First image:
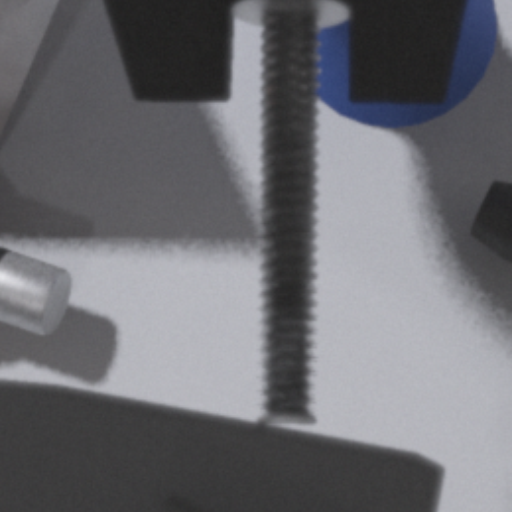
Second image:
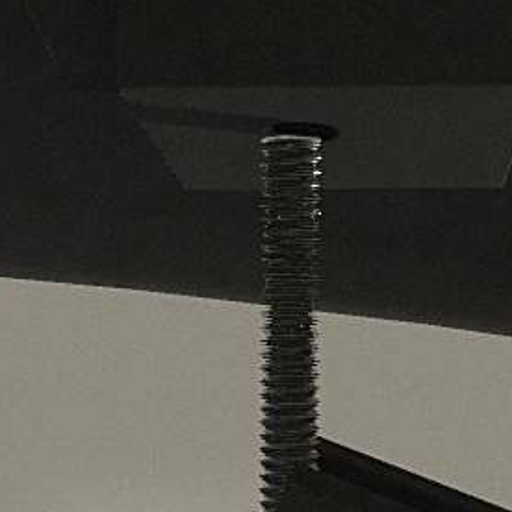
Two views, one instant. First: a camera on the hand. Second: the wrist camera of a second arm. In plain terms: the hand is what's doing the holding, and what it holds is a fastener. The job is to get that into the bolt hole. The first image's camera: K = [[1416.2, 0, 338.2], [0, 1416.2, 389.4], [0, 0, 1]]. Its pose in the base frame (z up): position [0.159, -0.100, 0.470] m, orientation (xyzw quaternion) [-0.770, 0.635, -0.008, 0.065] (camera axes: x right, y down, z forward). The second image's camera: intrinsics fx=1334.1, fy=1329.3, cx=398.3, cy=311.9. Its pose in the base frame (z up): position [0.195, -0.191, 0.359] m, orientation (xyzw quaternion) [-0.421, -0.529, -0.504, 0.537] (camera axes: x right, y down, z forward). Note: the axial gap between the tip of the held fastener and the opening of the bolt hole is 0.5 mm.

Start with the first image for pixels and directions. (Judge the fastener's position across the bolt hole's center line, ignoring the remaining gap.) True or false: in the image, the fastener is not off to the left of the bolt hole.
True
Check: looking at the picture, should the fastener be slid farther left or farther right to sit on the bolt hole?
Farther left
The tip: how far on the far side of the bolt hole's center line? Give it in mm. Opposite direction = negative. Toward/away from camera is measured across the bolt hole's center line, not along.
1
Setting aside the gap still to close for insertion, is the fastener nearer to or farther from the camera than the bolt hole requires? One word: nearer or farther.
farther
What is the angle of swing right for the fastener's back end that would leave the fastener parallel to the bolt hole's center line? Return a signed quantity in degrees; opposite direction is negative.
10
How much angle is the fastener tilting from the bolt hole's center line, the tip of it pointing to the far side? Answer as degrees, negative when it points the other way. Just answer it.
-1
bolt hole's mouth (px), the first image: (272, 428)
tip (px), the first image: (287, 423)
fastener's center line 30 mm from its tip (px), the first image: (290, 50)
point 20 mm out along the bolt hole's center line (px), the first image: (319, 180)
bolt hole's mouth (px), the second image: (301, 133)
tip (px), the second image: (290, 136)
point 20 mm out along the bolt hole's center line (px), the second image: (301, 378)
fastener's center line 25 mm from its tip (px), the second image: (289, 444)
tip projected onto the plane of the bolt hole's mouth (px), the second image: (290, 129)
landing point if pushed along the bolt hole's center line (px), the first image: (285, 430)
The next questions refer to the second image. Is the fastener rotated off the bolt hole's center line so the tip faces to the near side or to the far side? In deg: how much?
near side, 10°
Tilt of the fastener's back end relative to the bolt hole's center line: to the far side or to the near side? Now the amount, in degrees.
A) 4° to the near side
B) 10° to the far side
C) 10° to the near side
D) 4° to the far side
B
